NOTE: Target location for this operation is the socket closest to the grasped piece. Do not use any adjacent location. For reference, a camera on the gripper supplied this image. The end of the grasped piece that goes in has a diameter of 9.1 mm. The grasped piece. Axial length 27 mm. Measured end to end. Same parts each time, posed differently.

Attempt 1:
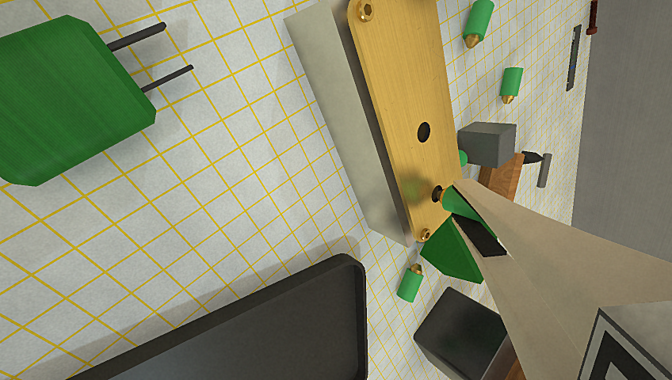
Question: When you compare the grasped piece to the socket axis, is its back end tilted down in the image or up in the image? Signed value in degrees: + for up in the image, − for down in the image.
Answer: 0.0
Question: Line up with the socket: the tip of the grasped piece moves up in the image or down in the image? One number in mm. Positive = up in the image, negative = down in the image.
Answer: 0.0
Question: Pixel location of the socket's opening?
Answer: (437, 193)
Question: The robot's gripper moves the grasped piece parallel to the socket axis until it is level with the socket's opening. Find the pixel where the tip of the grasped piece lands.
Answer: (437, 193)

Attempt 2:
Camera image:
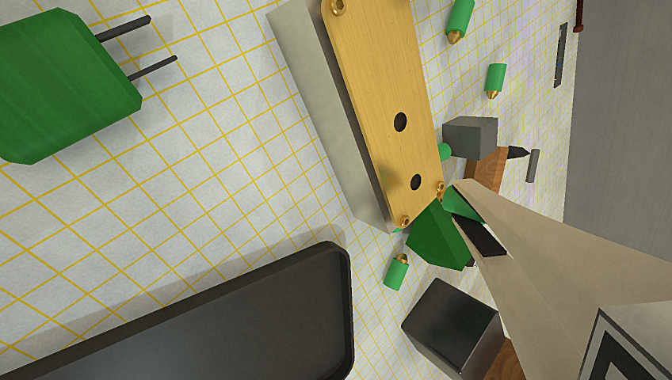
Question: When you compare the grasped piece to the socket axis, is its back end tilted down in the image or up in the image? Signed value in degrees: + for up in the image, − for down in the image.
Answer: 0.0
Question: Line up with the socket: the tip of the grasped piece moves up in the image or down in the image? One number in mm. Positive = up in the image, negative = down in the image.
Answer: 2.9
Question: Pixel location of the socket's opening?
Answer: (415, 182)
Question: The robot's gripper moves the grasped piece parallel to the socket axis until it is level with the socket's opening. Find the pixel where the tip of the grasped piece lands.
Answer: (417, 188)

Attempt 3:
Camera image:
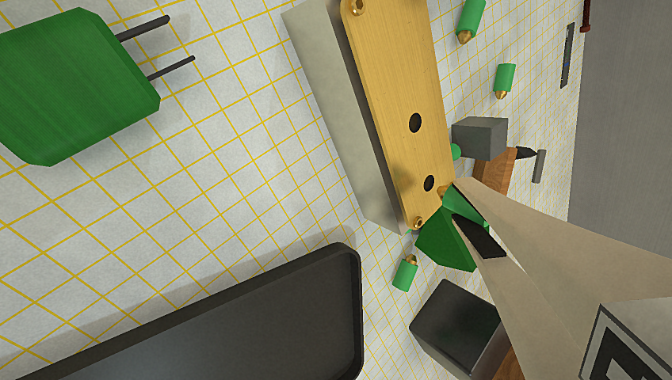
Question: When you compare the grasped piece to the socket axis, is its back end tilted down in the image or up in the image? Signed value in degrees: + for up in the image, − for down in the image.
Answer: -9.0
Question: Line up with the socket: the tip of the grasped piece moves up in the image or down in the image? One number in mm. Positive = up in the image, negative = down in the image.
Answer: 1.8
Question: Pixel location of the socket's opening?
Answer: (429, 183)
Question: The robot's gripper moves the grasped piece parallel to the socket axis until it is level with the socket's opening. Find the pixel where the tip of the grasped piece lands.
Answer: (425, 185)

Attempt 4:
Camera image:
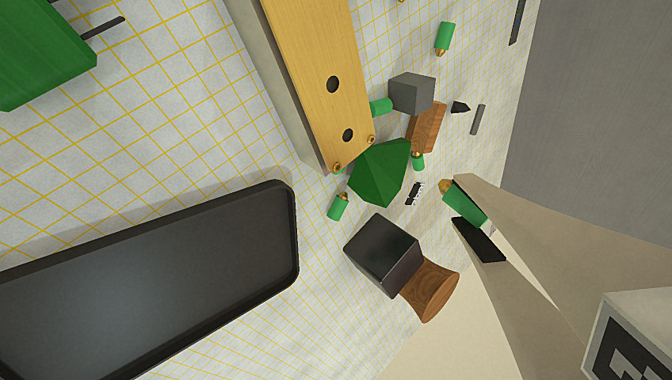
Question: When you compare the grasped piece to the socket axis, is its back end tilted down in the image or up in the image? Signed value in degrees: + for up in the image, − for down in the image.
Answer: -11.5
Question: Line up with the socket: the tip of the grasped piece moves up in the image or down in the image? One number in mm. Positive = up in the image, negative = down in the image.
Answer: 1.0
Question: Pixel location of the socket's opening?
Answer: (347, 135)
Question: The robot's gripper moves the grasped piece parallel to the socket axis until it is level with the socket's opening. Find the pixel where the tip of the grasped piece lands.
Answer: (349, 137)

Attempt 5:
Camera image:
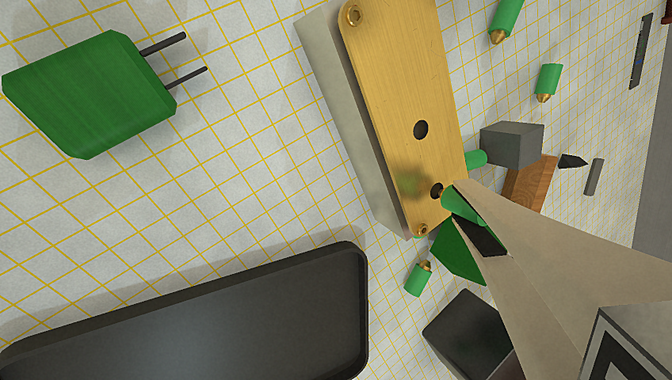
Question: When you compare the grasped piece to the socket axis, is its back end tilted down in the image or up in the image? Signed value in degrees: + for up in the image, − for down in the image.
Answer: -0.5
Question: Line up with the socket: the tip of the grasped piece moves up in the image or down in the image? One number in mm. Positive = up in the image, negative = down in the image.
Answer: 0.0
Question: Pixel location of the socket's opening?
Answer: (436, 191)
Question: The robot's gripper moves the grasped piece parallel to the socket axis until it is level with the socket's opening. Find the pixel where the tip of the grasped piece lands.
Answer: (436, 191)
